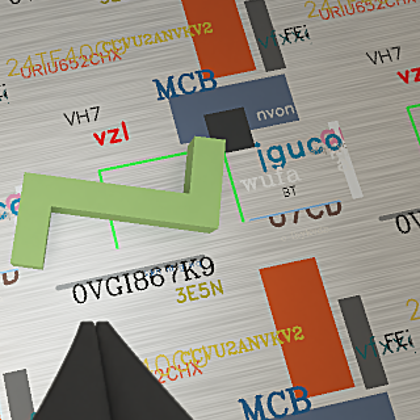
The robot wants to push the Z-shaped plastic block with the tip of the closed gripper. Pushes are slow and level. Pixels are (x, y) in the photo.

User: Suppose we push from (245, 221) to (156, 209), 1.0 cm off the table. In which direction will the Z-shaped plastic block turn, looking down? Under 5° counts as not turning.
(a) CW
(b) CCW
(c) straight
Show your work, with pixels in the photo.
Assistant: In the photo, it goes mostly left.
The center of mass is at (118, 203).
The push's line passes through the center of mass.
Pushing left, through the center of mass, slides it with almost no turn.
Answer: c
